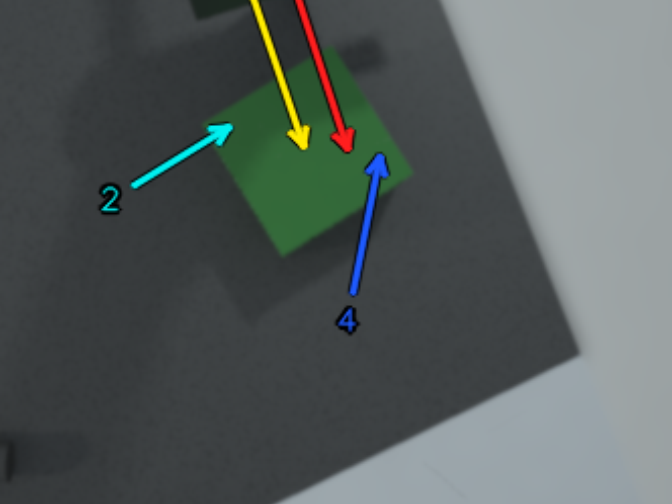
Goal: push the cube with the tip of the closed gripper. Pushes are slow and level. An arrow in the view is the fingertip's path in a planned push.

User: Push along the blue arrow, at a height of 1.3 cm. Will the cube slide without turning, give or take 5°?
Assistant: No
